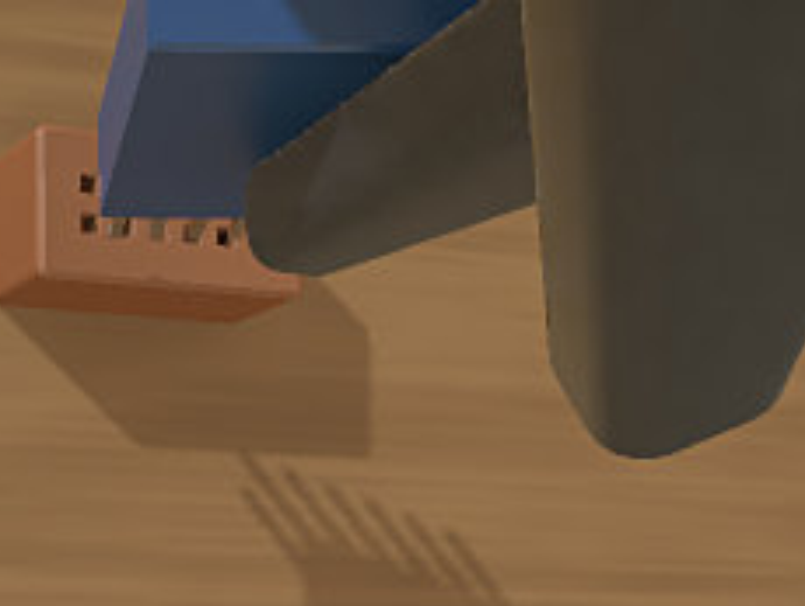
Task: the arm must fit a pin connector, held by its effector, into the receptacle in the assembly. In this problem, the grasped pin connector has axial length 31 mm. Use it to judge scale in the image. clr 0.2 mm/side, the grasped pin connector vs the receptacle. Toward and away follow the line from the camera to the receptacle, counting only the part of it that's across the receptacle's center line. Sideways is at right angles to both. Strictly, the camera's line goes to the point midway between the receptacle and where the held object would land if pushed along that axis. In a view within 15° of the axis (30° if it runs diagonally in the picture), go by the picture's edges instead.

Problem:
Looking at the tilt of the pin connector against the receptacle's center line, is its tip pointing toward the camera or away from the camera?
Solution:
away

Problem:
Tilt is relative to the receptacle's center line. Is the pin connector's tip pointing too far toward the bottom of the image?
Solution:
Yes

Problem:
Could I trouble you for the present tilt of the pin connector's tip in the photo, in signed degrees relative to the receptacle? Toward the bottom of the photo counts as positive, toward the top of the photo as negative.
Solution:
+13.0°

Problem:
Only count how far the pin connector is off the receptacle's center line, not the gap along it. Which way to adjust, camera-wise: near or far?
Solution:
Far.

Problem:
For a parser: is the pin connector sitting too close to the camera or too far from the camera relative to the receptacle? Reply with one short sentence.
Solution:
It is too close to the camera.

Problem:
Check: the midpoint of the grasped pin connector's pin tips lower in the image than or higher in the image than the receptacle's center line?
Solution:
lower

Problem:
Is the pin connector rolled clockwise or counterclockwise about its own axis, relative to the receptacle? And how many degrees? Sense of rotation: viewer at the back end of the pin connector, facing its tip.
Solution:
1.3° clockwise
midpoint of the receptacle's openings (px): x=176, y=212
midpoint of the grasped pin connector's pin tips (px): x=213, y=213
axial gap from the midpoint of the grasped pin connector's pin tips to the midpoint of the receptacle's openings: 6.2 mm
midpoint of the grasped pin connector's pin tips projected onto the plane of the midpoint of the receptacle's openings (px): x=167, y=237
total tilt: 20.5°
